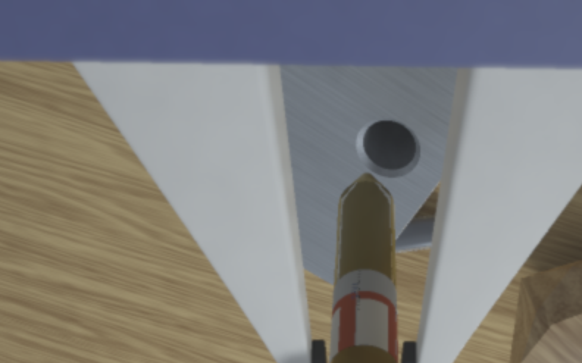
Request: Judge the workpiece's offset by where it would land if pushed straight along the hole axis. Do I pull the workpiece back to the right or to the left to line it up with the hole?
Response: right
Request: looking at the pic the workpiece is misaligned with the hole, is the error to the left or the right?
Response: to the left
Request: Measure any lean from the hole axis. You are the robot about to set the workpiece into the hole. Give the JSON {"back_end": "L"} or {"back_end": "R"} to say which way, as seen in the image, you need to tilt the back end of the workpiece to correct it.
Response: {"back_end": "L"}
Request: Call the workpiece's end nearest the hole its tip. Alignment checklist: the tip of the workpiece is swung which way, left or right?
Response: left
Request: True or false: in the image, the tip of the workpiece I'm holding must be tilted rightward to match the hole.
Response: True
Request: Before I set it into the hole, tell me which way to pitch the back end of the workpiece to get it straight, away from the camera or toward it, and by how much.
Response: Away from the camera by 7°
